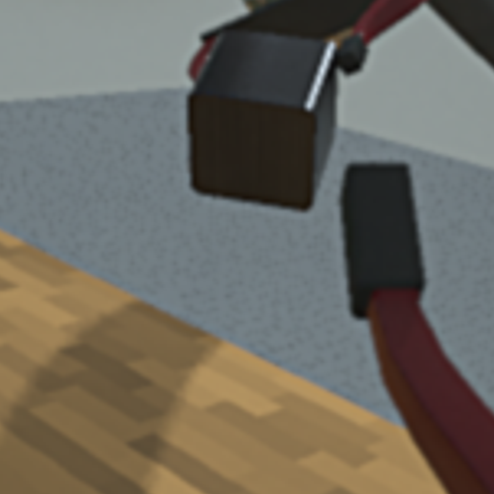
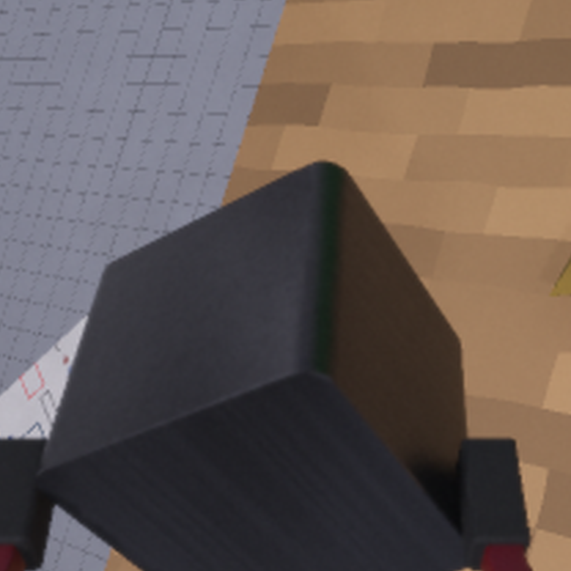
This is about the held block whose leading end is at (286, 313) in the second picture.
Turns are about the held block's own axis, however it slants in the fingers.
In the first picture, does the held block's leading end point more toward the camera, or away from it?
Toward

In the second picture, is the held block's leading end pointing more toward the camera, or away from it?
Away

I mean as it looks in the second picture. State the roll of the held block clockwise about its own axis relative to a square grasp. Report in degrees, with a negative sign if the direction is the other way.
-31

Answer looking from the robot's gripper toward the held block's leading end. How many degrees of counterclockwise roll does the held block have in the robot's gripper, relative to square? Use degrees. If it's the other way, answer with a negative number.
31

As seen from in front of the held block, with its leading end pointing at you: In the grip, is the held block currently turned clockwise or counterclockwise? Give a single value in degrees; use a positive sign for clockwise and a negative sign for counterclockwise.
31

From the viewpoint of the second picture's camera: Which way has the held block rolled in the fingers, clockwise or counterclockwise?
Counterclockwise
